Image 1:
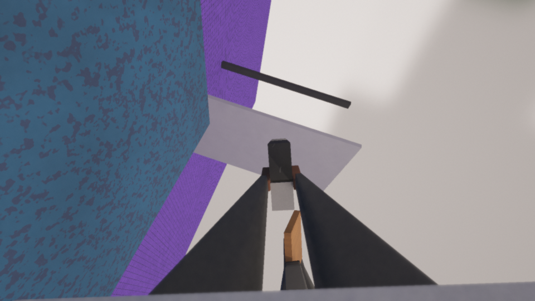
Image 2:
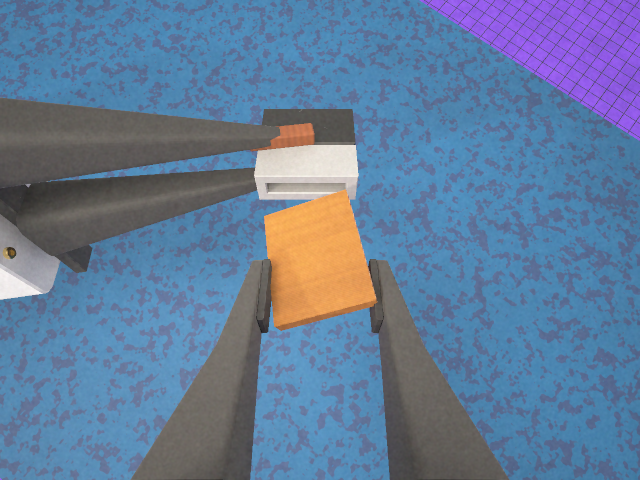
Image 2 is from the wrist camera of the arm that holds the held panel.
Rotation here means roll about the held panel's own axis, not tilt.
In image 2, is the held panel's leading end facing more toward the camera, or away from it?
away
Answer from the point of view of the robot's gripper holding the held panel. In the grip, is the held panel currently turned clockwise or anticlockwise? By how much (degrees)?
anticlockwise, 17°
